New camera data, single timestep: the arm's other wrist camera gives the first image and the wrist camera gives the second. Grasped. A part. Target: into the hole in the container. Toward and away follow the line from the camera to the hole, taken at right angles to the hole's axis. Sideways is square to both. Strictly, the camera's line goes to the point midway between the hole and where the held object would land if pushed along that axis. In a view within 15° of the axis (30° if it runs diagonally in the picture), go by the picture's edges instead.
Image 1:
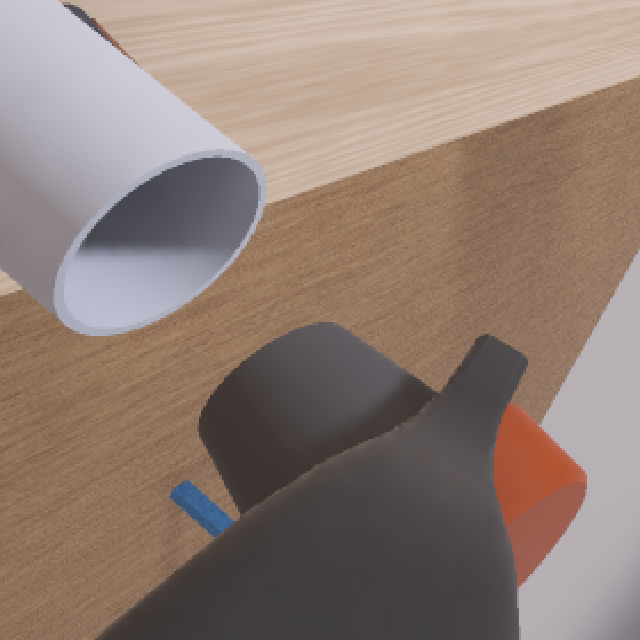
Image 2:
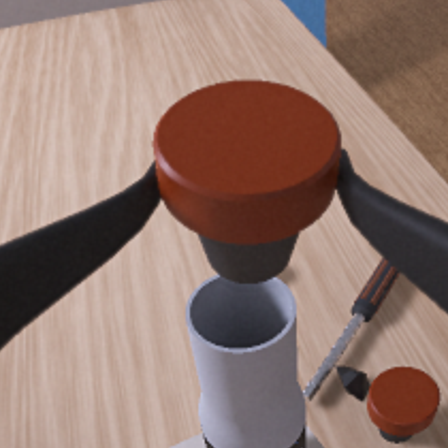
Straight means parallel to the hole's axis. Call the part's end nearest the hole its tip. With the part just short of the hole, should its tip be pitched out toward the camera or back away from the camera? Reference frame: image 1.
Out toward the camera
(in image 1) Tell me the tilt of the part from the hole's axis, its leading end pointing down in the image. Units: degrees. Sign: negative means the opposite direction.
-6
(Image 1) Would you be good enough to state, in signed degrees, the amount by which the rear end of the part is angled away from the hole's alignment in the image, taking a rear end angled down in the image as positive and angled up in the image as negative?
+6°
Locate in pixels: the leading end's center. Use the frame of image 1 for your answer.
(277, 384)
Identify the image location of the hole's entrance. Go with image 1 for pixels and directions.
(169, 243)
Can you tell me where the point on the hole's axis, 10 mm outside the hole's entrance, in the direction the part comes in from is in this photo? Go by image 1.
(221, 286)
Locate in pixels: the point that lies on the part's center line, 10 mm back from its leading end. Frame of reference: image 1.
(324, 436)
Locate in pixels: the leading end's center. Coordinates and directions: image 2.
(248, 250)
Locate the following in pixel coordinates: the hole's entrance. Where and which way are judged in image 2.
(240, 308)
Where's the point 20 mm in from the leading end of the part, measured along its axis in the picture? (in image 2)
(247, 194)
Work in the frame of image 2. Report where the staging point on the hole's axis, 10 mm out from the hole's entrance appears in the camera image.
(237, 285)
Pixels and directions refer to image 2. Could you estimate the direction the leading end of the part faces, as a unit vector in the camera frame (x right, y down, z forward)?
[0.00, 0.80, 0.60]
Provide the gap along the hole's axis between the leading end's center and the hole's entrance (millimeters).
25.7
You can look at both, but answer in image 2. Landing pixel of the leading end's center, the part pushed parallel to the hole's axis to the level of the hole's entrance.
(254, 314)
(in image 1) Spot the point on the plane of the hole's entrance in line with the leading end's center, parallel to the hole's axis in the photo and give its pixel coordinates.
(142, 269)
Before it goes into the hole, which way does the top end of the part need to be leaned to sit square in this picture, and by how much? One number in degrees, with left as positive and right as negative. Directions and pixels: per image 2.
2°
